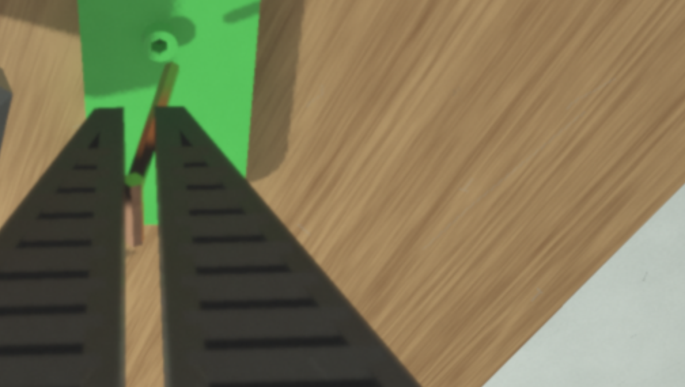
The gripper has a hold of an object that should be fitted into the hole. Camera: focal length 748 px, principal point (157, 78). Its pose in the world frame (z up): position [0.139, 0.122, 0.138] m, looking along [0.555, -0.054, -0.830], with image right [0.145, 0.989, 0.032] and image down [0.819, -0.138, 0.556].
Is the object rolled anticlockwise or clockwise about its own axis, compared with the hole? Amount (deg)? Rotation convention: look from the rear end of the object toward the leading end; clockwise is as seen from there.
0°
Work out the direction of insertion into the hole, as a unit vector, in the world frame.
[0.00, 0.00, -1.00]
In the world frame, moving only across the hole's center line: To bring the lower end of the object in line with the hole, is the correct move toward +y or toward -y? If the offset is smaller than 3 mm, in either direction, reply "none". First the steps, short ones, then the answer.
Move to the right ≈ -2.0 mm, along [0.07, 1.00, 0.00]
Move away from the viewer ≈ -0.1 mm, along [1.00, -0.07, 0.00]
y: -2.0 × 1.0 + -0.1 × -0.07 = -2.0 mm
Answer: none
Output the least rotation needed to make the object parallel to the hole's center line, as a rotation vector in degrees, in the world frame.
[-13, 1, 0]
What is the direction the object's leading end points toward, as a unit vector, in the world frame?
[0.01, 0.22, -0.97]
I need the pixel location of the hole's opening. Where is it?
(160, 46)
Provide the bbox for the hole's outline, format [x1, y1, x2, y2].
[152, 39, 167, 53]
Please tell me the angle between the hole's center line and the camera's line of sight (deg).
31
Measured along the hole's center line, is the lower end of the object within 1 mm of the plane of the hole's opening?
No
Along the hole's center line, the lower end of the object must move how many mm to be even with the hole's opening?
7.5 mm
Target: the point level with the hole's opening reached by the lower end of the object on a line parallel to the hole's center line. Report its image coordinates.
(170, 46)
